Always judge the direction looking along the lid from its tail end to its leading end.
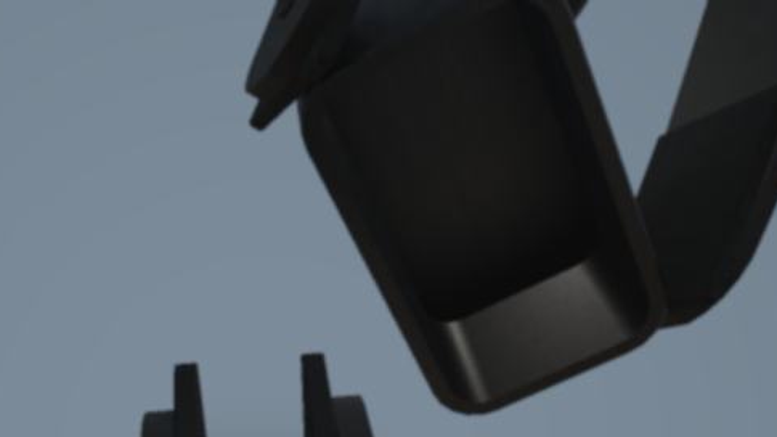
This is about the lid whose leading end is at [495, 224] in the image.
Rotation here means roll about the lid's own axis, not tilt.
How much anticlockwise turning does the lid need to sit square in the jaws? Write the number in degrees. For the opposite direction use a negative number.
-32
